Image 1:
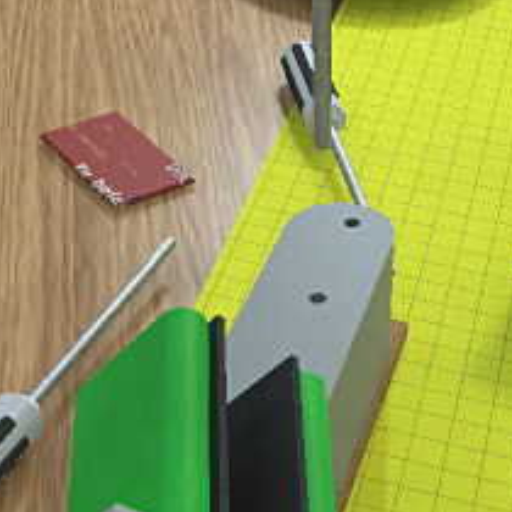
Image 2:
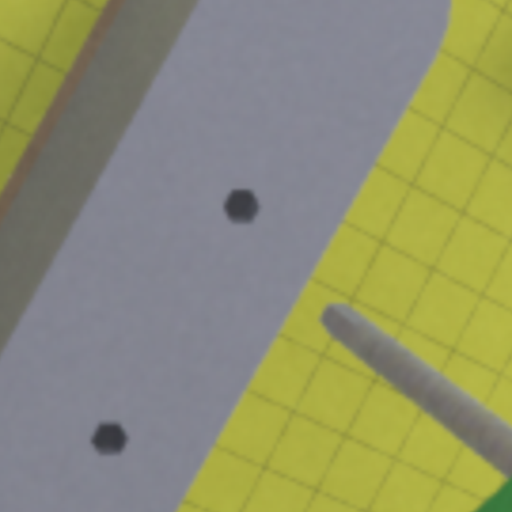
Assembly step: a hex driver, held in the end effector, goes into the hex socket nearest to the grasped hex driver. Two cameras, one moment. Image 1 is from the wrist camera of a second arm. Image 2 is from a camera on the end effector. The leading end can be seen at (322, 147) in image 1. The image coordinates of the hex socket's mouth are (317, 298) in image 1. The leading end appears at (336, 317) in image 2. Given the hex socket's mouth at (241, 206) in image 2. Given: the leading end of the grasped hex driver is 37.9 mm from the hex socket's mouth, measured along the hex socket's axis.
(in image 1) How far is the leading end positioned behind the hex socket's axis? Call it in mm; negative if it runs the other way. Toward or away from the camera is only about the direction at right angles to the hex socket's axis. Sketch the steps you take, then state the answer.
Image 1: leading end at (322, 147), hex socket at (317, 298)
Image 2: leading end at (336, 317), hex socket at (241, 206)
Let g be the gap along the axis, d the offset away from image 1's camera, and s the offset to the right in image 1
s ≈ 1.3 mm
In image 1 it looks 27.8 mm out along the axis: 0.8 g + 0.6 d = 27.8
In image 2 it looks 3.5 mm across the axis (down is positive): -0.94 d - 0.35 s = 3.5
Solving: g = 37.9 mm, d = -4.2 mm
=> -4.2
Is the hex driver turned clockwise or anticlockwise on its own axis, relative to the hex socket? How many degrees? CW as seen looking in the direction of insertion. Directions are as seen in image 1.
Hard to tell from this view: probably between 11 deg clockwise and 19 deg anticlockwise. I'd look again from closer, or from another side.
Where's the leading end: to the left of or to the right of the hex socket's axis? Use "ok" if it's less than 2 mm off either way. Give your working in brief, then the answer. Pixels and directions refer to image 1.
Leading end at (322, 147), hex socket at (317, 298)
Gap along the axis ≈ 37.9 mm
Pushed straight in, it lands at (323, 310)
Its miss has a component of 6.1 px to the right
Scale that way ≈ 4.82 px/mm
Offset = 6.1 / 4.82 = 1.3 mm
=> ok
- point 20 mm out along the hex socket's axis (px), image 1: (316, 217)
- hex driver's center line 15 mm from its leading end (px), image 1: (322, 71)
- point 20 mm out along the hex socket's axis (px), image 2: (287, 238)
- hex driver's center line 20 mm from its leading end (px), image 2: (397, 365)
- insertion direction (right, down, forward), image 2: [-0.39, -0.33, 0.86]
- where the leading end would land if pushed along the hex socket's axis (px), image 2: (243, 246)
